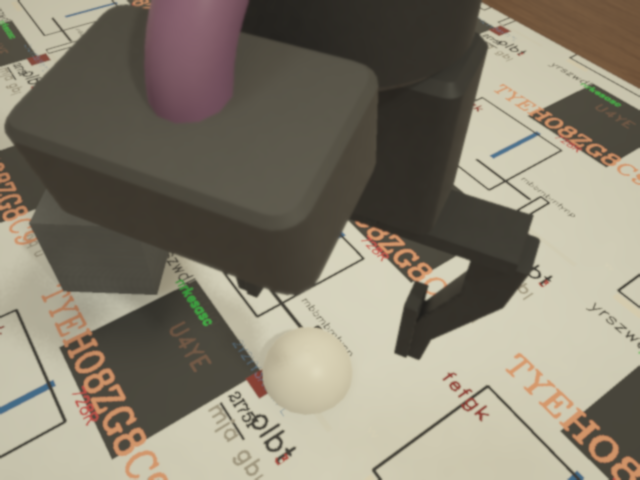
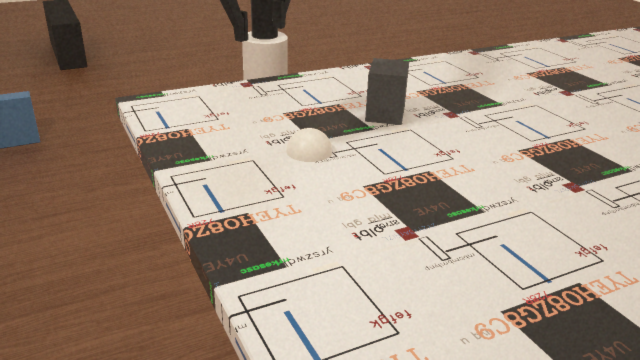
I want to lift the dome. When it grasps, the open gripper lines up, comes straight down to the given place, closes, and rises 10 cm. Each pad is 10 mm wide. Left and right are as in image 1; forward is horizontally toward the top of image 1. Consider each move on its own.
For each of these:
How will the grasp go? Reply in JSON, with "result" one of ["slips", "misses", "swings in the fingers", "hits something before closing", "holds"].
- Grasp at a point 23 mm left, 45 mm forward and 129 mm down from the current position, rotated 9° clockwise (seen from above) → {"result": "slips"}
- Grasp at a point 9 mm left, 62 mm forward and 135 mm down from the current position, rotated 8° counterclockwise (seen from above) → {"result": "slips"}
